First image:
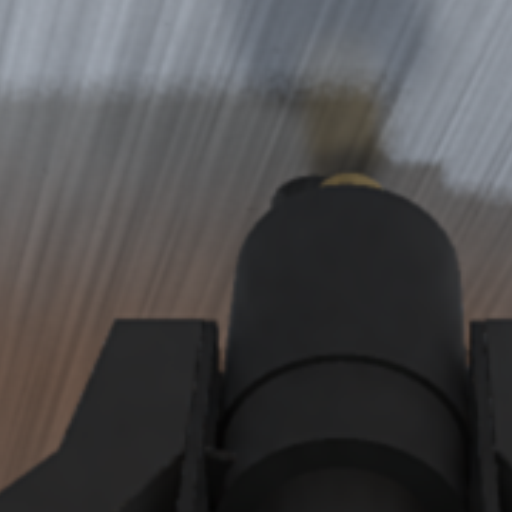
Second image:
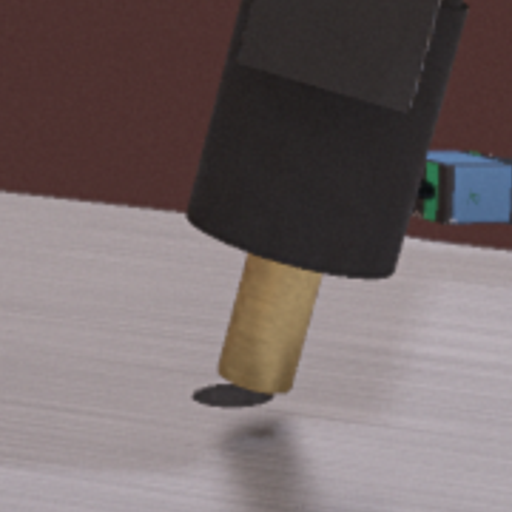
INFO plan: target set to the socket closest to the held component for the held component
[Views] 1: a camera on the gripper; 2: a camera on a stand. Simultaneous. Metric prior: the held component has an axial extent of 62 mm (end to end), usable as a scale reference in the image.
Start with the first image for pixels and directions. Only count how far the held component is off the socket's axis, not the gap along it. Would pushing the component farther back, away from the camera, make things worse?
No

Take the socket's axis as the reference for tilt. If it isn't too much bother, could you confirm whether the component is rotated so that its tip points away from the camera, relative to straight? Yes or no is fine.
Yes

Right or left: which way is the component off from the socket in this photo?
It's off to the right.

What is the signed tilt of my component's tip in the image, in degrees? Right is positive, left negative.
3°
